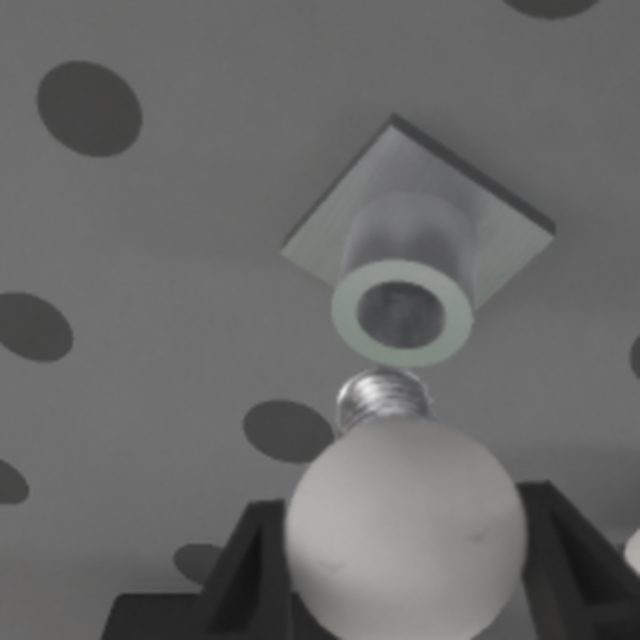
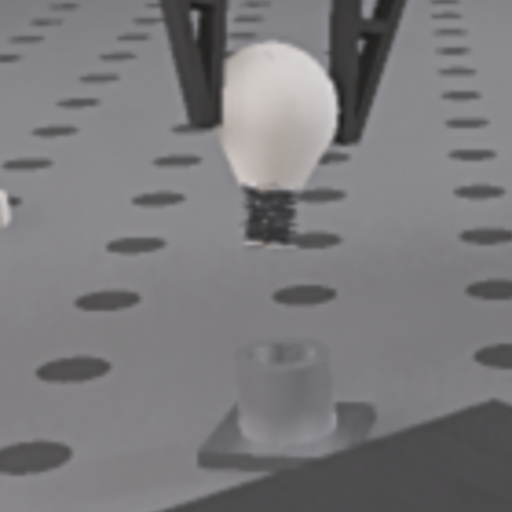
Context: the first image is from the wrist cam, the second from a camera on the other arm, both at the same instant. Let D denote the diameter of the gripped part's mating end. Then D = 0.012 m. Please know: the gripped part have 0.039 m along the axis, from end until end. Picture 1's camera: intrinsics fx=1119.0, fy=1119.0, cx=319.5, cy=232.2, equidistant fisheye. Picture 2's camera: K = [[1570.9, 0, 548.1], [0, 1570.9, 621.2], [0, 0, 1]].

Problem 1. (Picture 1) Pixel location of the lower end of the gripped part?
[383, 404]
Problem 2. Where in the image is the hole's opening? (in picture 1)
[401, 316]
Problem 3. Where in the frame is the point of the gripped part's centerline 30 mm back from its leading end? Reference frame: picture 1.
[409, 558]
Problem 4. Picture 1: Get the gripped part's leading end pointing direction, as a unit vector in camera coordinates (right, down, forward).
[-0.04, -0.39, 0.92]
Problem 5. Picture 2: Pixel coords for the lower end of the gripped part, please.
[268, 248]
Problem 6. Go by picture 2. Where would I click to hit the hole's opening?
[282, 353]
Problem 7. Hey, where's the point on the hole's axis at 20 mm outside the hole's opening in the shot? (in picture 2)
[273, 257]
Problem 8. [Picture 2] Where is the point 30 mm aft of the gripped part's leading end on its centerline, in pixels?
[274, 92]
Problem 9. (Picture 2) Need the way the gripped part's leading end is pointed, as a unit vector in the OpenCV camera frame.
[-0.07, 0.98, 0.19]
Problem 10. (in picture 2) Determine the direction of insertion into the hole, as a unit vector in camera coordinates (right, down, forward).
[0.00, 0.87, 0.49]
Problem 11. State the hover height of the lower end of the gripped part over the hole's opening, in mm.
20.8 mm
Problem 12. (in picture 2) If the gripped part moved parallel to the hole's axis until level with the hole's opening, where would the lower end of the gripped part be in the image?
[277, 347]
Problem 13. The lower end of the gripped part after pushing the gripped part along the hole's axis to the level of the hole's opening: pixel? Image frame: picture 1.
[403, 295]
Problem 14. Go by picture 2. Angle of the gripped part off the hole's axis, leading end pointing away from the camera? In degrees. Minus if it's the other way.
-18
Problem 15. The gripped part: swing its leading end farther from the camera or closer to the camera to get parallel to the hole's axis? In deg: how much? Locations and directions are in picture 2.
Farther, 18°
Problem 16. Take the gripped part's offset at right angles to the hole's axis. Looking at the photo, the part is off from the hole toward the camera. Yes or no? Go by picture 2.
No
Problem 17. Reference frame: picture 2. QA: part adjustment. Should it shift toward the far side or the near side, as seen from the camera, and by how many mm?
Near side, 3.6 mm
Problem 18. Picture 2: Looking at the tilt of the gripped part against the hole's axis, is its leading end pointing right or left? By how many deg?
Left, 8°
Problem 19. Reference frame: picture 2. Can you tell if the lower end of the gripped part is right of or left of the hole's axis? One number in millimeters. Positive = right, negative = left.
-0.9
